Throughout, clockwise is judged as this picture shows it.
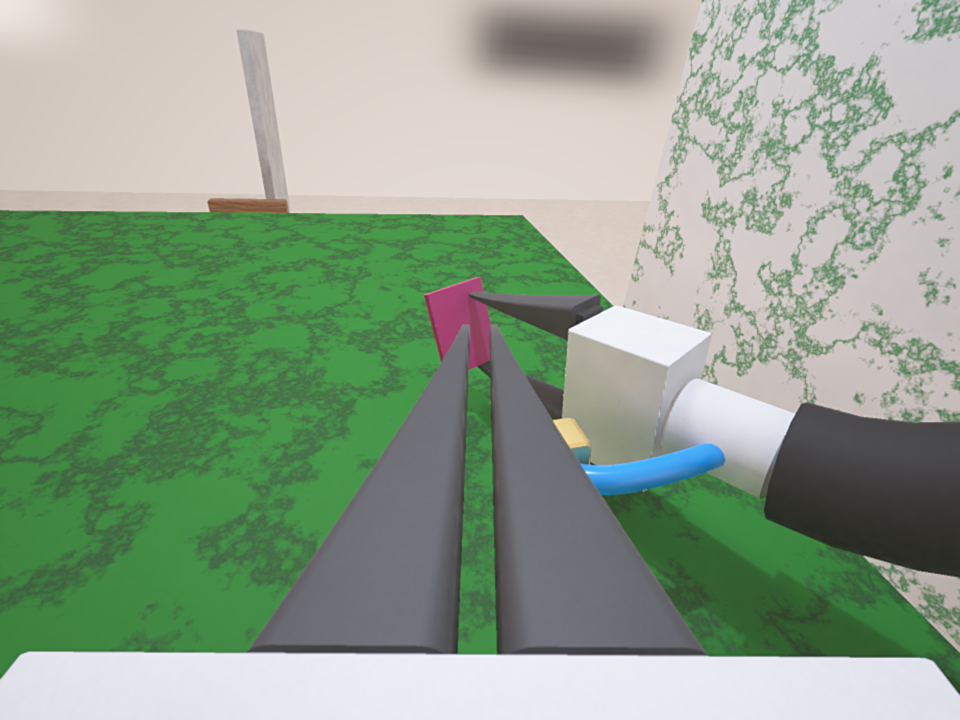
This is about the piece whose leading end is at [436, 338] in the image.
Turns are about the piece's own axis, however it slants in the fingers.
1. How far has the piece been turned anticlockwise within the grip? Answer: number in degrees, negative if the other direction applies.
16
